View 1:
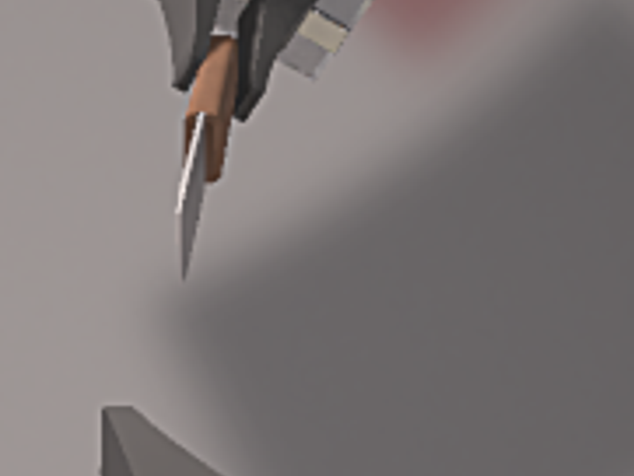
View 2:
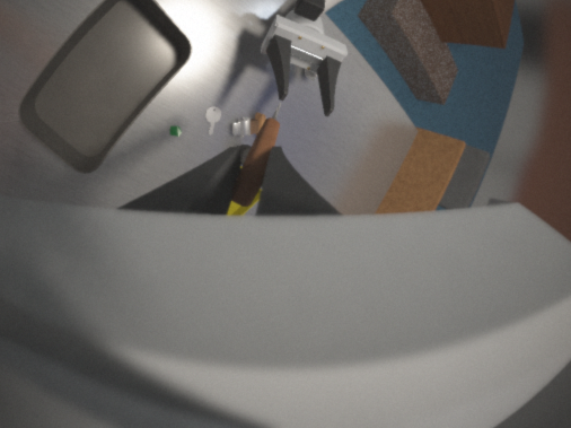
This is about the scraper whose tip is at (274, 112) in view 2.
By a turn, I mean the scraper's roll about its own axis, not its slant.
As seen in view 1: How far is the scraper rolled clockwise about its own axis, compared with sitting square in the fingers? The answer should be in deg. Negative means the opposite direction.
-29

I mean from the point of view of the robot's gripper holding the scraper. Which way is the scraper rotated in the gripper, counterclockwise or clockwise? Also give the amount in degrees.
29° clockwise

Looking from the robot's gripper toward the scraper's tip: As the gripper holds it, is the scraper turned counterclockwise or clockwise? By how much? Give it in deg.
29° clockwise

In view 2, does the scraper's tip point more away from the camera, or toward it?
away
